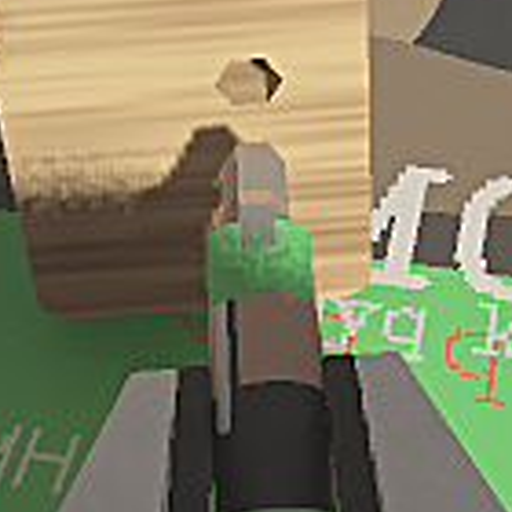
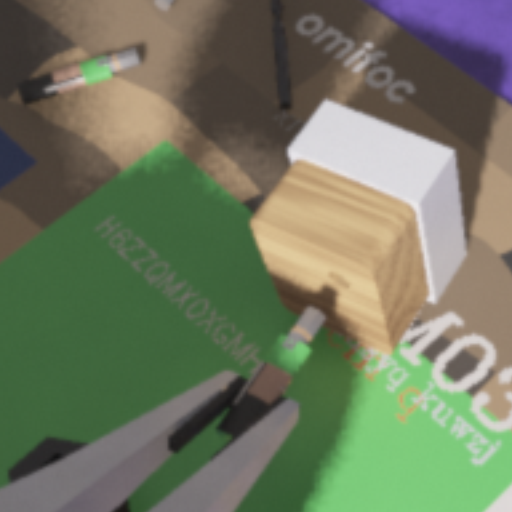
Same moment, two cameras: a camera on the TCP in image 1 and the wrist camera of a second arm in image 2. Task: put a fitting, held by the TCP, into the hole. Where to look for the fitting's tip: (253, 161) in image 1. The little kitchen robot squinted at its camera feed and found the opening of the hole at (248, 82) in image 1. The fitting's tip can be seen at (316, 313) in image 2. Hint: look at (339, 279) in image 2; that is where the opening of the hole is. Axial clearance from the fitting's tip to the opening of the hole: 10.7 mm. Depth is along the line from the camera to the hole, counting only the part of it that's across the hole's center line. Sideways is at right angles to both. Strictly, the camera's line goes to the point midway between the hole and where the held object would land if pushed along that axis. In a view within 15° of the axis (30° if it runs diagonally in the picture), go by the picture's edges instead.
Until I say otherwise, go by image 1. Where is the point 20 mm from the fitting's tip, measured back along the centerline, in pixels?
(264, 337)

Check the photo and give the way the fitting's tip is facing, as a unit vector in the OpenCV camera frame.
[-0.08, -0.62, 0.78]

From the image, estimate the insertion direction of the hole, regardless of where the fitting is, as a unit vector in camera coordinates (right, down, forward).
[-0.08, -0.62, 0.78]

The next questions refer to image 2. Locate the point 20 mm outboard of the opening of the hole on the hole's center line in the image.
(295, 343)

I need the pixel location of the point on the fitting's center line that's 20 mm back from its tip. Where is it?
(271, 378)

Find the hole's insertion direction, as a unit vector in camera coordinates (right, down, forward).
[0.46, -0.78, 0.42]

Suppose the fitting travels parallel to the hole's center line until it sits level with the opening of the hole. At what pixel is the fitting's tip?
(339, 279)

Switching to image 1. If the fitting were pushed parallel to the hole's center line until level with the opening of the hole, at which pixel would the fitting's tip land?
(248, 82)

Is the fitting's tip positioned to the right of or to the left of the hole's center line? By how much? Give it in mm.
0.0 mm
